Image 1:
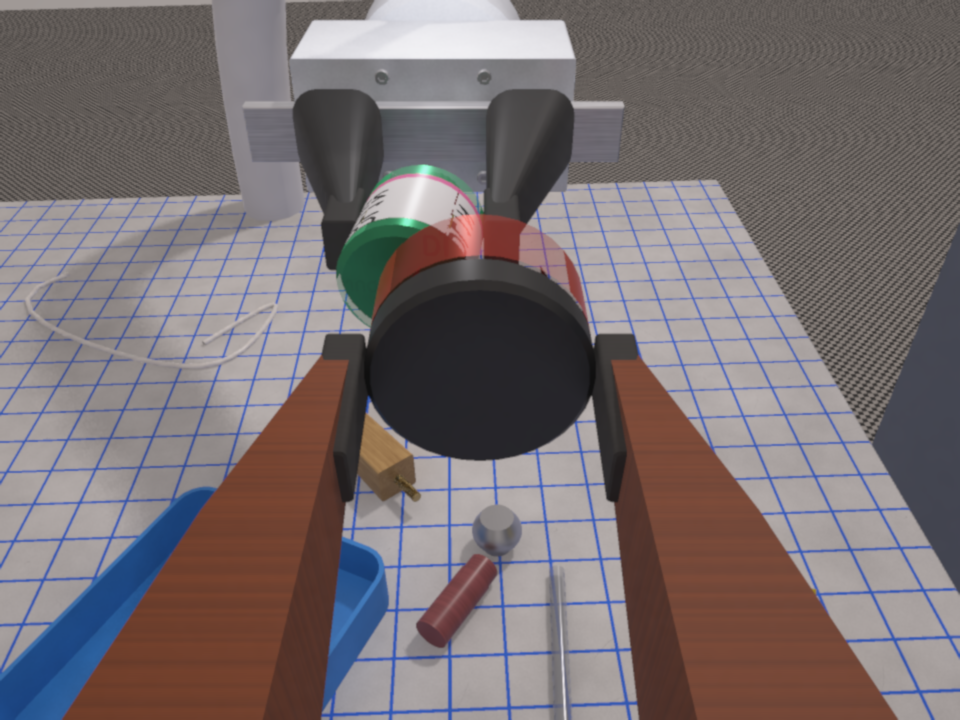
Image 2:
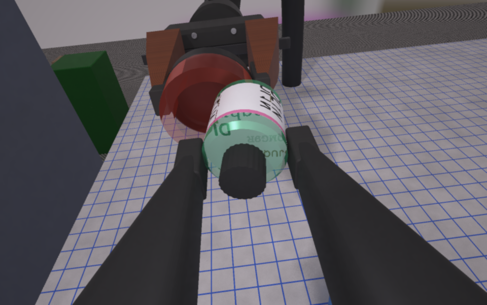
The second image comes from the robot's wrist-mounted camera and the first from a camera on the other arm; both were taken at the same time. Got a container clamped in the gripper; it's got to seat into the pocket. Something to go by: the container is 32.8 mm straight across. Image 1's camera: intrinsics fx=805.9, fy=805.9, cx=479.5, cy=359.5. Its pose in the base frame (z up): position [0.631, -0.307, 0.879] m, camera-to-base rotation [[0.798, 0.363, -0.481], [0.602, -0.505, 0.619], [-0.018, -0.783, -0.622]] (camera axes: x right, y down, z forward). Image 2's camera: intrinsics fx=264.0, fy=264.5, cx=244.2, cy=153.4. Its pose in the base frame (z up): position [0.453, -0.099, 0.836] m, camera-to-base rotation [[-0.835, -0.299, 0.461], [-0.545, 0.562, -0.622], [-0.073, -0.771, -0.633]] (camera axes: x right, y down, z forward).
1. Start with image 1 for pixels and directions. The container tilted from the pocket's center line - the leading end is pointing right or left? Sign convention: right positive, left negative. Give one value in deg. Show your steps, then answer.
Leading end at [400, 289]
30 mm back along its center line: [422, 229]
If it were straight, that would be at [409, 229]
The difference has a component of 13.4 px right
At about 3.72 px/mm, that's 13.4 / 3.72 = 3.6 mm
Its back end leans asin(3.6 / 30) = 7° that way, so its leading end points left
=> -7

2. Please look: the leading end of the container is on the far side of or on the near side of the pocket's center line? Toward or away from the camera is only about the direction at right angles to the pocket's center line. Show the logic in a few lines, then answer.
Image 1: leading end at [400, 289], pocket at [479, 307]
Image 2: leading end at [248, 109], pocket at [210, 115]
Let g be the gap along the axis, d the offset away from image 1's camera, and s the offset to the right in image 1
s ≈ -19.2 mm
In image 1 it looks 4.3 mm out along the axis: 0.56 g - 0.83 d - 0.07 s = 4.3
In image 2 it looks -4.2 mm out along the axis: 0.52 g + 0.81 d + 0.26 s = -4.2
Solving: g = 3.4 mm, d = -1.2 mm
=> Near side
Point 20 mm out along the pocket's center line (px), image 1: [479, 264]
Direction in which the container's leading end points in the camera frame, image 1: [-0.12, 0.61, -0.78]
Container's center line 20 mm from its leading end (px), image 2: [246, 134]
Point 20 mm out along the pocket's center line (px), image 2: [208, 139]
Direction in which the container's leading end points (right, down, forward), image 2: [0.05, -0.65, 0.76]
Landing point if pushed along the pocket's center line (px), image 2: [247, 106]
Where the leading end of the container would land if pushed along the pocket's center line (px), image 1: [399, 297]

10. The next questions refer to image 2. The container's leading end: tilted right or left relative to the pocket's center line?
Right
